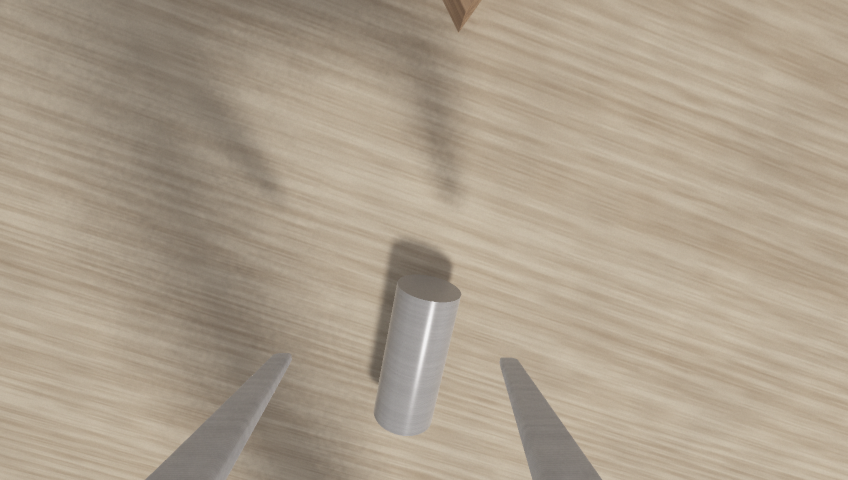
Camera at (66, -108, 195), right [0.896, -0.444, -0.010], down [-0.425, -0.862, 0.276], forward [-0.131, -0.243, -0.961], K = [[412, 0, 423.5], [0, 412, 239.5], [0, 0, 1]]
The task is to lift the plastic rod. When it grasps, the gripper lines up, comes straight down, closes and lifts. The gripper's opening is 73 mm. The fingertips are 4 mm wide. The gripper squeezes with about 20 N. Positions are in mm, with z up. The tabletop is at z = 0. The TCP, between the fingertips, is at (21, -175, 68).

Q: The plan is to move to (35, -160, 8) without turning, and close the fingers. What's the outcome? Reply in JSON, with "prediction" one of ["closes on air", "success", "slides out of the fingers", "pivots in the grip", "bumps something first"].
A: {"prediction": "closes on air"}
